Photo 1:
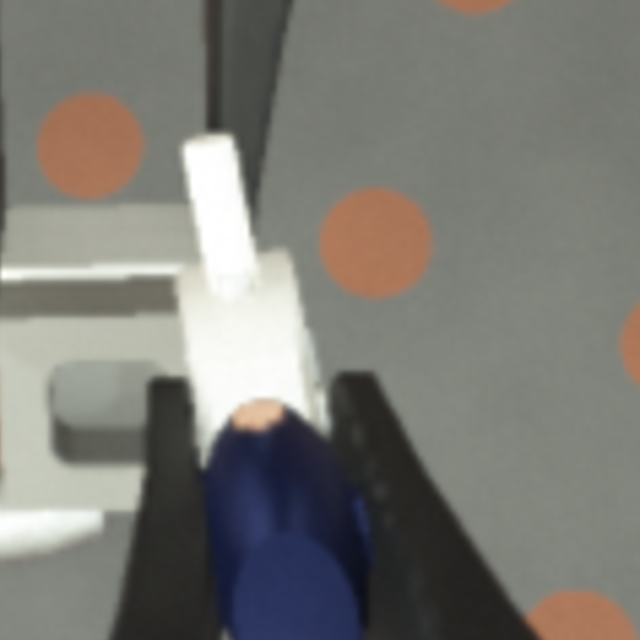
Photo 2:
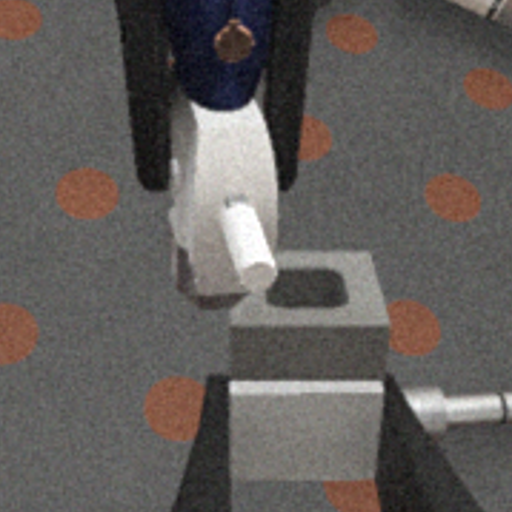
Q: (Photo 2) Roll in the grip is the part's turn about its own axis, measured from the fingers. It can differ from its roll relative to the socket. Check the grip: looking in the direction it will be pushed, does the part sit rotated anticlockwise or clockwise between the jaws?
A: It sits rotated anticlockwise between the jaws.
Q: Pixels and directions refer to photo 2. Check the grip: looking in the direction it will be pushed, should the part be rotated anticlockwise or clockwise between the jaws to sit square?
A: It should be rotated clockwise between the jaws.
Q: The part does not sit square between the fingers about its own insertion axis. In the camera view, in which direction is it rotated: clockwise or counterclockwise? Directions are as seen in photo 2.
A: Counterclockwise
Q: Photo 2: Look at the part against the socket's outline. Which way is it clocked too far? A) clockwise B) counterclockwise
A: B
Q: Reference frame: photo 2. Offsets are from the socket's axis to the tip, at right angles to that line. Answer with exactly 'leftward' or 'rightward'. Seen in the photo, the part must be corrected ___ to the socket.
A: rightward
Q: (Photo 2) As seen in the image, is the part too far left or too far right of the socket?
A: Too far left
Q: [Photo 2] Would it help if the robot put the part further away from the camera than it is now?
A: Yes
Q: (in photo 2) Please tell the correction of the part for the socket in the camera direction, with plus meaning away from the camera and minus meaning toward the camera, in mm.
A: +9.0 mm
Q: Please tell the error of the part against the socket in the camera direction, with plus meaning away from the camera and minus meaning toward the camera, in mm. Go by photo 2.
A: -9.0 mm
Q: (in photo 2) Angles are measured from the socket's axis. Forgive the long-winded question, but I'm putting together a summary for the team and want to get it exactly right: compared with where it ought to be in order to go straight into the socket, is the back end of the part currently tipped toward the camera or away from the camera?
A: Toward
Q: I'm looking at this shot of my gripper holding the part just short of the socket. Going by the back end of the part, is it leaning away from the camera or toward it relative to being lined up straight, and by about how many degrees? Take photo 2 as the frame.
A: Toward the camera, 6°
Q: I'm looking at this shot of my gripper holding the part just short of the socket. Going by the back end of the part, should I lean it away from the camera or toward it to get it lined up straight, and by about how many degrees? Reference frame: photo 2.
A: Away from the camera, 6°
